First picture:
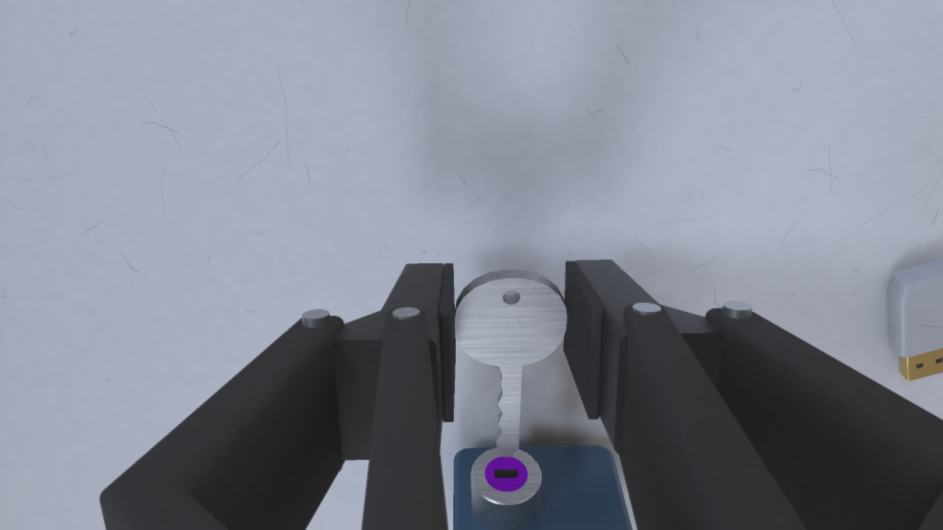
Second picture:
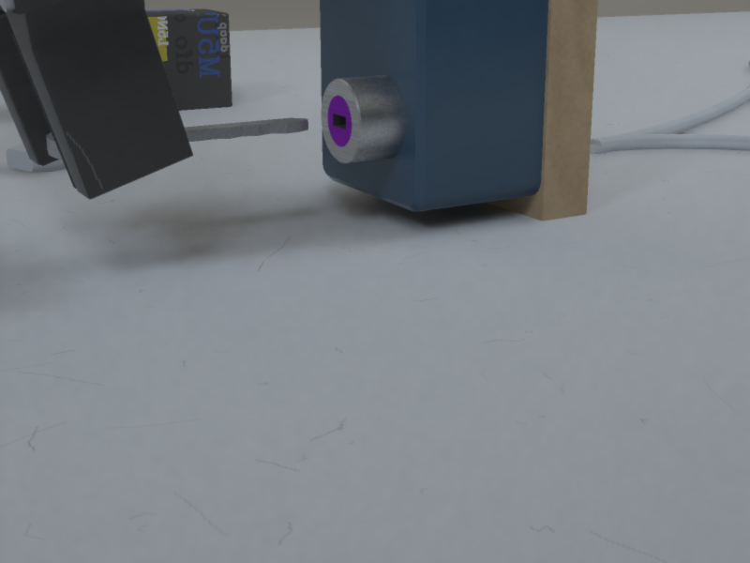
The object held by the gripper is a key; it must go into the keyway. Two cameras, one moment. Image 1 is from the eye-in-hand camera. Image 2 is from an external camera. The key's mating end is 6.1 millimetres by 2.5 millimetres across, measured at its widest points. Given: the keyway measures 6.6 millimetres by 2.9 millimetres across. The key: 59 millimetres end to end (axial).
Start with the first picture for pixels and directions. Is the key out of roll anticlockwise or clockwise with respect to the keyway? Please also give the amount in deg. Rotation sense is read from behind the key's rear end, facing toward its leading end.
0°
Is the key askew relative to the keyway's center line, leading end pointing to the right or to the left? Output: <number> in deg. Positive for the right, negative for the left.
0
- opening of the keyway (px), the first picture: (506,473)
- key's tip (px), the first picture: (506,453)
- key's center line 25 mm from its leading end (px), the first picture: (508,386)
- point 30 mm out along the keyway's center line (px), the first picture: (508,397)
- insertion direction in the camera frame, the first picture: [0.02, 0.83, 0.55]
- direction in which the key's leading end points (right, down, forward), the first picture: [0.02, 0.83, 0.55]
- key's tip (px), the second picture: (306,123)
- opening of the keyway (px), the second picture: (339,121)
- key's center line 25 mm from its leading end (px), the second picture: (205,133)
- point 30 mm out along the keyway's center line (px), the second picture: (220,132)
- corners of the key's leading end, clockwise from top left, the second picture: (304,118), (308,119), (308,129), (304,128)
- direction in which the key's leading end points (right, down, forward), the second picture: [0.87, -0.15, 0.47]
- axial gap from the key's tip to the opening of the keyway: 8.7 mm
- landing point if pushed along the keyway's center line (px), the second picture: (339,120)
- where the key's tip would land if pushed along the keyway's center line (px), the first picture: (506,473)
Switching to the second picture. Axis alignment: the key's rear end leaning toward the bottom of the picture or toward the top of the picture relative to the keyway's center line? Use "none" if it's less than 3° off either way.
none
